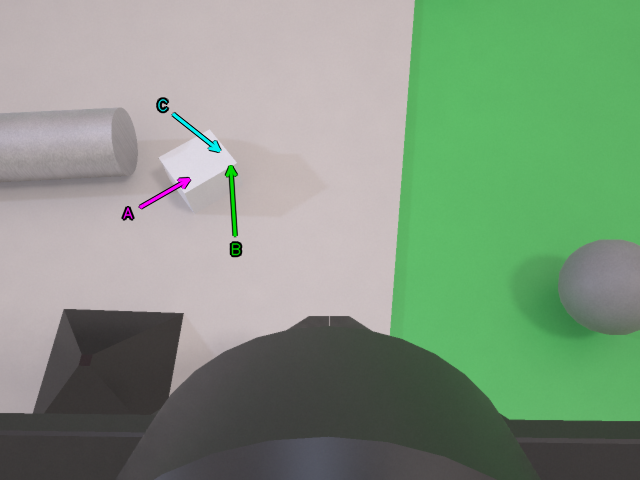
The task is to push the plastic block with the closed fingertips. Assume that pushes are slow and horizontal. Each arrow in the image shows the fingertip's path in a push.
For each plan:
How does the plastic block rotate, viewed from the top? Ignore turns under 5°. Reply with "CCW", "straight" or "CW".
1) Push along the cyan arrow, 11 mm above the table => CW
